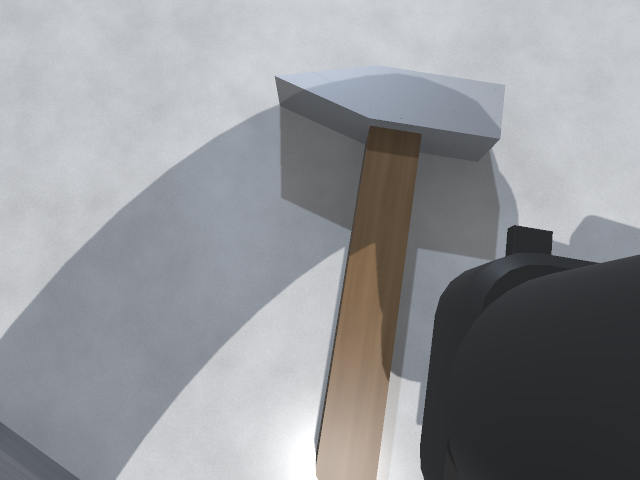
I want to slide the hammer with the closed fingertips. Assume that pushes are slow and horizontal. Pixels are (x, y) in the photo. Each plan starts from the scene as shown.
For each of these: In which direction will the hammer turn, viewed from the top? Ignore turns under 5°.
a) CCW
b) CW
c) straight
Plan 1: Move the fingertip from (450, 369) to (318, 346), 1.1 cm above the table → b
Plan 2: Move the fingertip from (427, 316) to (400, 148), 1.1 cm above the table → b
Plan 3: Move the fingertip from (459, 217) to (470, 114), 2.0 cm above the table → a
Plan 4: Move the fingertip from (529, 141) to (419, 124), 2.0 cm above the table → c
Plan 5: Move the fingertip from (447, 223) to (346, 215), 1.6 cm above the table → b
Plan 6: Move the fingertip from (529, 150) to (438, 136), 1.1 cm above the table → c
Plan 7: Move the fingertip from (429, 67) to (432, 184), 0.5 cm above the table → b
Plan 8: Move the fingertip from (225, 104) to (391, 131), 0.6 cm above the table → b
